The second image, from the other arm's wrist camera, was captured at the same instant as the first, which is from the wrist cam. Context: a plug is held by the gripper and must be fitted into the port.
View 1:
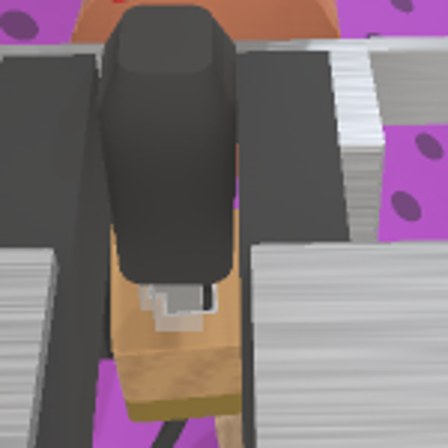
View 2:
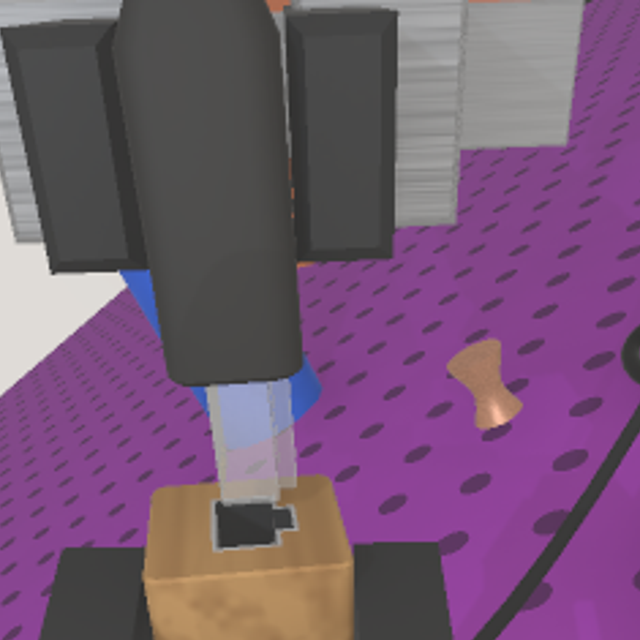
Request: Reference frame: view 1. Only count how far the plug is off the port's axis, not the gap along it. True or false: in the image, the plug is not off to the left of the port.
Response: False
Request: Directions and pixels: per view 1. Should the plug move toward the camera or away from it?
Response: away
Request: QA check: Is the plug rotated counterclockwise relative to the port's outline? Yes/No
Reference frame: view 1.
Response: No
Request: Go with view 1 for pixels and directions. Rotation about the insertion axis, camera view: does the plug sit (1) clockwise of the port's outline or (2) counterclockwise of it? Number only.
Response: 1
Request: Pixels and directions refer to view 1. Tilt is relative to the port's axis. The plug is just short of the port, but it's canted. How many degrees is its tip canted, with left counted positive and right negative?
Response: +1.6°
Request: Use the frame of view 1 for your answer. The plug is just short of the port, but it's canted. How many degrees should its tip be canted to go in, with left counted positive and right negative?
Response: -1.6°
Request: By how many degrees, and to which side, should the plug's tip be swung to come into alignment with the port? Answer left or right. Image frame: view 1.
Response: 1.6 degrees, right
